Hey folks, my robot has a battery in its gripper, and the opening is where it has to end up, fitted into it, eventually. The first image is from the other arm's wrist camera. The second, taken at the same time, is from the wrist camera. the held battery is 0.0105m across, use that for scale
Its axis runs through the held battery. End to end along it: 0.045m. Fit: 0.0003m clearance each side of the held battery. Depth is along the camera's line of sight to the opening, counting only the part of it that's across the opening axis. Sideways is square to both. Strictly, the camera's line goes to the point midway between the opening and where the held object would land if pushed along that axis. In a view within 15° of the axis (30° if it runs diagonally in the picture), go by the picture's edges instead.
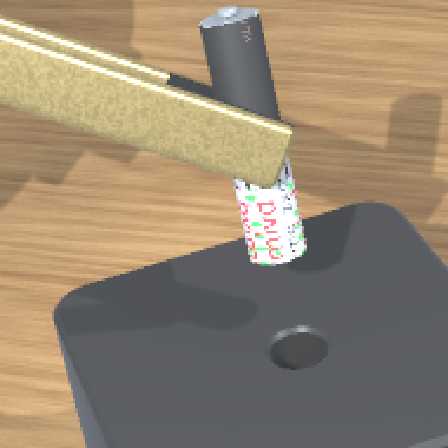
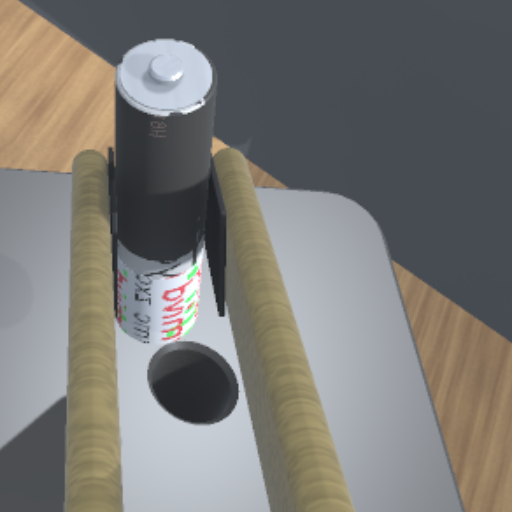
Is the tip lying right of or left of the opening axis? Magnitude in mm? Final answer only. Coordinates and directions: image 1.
left, 1.4 mm

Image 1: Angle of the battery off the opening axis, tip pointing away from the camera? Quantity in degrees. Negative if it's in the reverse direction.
-14

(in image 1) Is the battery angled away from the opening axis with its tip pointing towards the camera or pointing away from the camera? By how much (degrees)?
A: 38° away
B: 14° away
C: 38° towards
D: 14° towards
D

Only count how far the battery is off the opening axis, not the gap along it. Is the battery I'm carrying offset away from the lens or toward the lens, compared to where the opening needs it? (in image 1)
It's offset away from the lens.

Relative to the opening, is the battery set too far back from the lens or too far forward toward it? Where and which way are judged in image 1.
Too far back from the lens, 9.3 mm.

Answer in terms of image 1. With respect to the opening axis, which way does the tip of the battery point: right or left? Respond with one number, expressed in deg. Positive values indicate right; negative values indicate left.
4

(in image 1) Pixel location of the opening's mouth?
(298, 347)

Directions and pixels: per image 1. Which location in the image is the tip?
(278, 254)

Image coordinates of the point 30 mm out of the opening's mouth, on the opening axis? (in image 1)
(280, 211)

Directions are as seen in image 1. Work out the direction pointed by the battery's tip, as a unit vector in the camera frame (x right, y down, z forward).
[0.21, 0.87, 0.44]

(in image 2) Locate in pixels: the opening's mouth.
(193, 382)

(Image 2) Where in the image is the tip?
(155, 309)

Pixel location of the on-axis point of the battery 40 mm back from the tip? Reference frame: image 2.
(165, 99)

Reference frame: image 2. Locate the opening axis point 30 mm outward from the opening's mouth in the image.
(268, 249)

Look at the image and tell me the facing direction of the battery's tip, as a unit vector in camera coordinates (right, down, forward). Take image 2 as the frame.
[0.01, 0.66, 0.75]

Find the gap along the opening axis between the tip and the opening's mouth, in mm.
14.7 mm

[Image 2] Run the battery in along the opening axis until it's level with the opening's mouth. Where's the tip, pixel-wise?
(124, 371)

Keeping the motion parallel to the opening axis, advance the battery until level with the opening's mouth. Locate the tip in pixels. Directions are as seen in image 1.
(287, 318)

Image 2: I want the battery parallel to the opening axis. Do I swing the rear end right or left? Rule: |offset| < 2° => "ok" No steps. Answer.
right

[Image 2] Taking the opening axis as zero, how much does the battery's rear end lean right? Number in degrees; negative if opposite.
-13
